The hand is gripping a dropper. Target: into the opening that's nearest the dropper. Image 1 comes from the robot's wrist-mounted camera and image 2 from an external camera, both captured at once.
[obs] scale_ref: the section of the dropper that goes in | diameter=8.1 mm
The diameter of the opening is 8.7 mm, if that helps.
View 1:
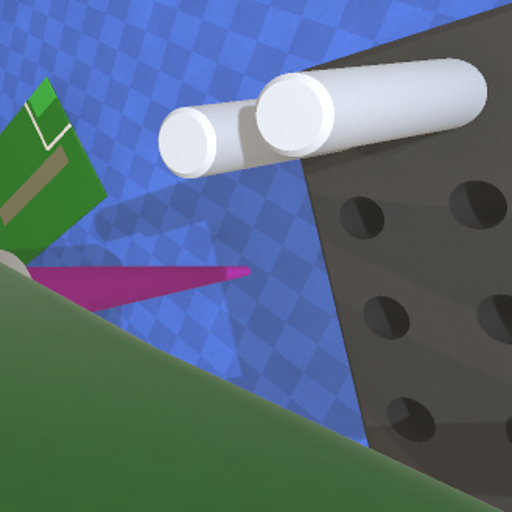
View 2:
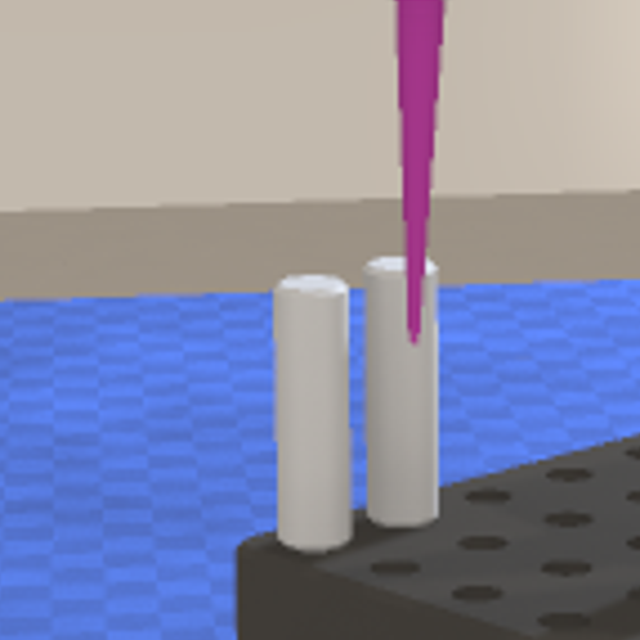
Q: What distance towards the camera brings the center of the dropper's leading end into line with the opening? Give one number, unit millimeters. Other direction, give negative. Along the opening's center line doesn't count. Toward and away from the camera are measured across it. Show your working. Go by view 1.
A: View 1: tip at (246, 271), opening at (361, 218)
View 2: tip at (413, 343), opening at (394, 567)
Let g be the gap along the axis, d the offset away from view 1's camera, and s the offset downward in view 1
s ≈ 3.7 mm
In view 1 it looks 18.9 mm out along the axis: 0.52 g + 0.85 d - 0.02 s = 18.9
In view 2 it looks 36.0 mm out along the axis: 0.96 g - 0.23 d - 0.18 s = 36.0
Solving: g = 38.0 mm, d = -0.9 mm
Answer: -0.9
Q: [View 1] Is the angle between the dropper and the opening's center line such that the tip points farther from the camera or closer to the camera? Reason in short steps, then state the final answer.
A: If it were straight, the dropper would be seen about 40° from end-on
It's seen about 30° from end-on
Its rear end leans 40 - 30 = 10° closer to the camera, so its tip points farther from the camera
Answer: Farther
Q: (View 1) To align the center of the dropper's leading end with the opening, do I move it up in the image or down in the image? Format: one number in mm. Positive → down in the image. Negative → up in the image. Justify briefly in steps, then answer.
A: Tip at (246, 271), opening at (361, 218)
Gap along the axis ≈ 38.1 mm
Pushed straight in, it lands at (374, 234)
Its miss has a component of 19.3 px down in the image
Scale that way ≈ 5.22 px/mm
Offset = 19.3 / 5.22 = 3.7 mm
Answer: -3.7
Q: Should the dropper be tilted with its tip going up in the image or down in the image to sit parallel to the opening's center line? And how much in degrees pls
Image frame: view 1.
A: 5° up
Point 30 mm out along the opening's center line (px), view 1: (263, 243)
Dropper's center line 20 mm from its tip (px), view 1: (175, 279)
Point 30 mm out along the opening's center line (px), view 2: (392, 390)
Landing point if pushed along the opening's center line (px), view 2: (416, 570)
